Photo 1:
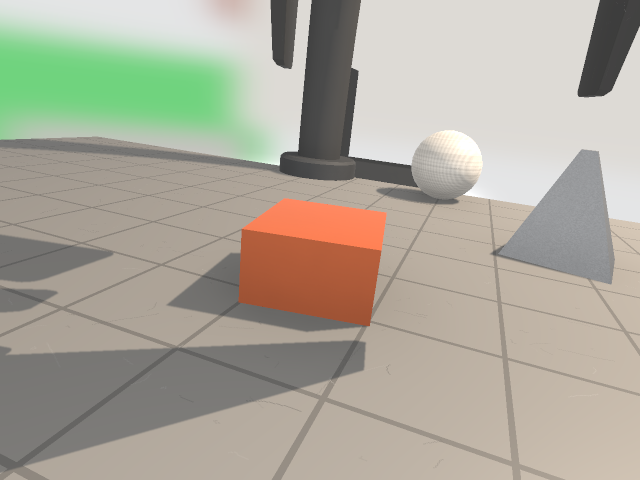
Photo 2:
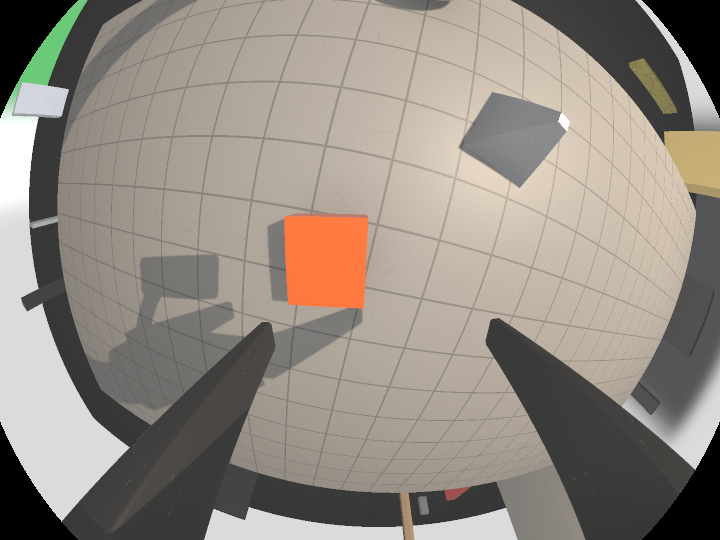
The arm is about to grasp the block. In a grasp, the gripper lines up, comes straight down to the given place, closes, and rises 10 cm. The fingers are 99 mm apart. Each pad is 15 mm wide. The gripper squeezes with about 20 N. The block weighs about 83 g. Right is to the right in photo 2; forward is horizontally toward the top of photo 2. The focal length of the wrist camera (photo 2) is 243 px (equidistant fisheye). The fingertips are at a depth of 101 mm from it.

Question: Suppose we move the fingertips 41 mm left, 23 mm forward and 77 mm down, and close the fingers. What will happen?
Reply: It's held firmly, and lifts cleanly.
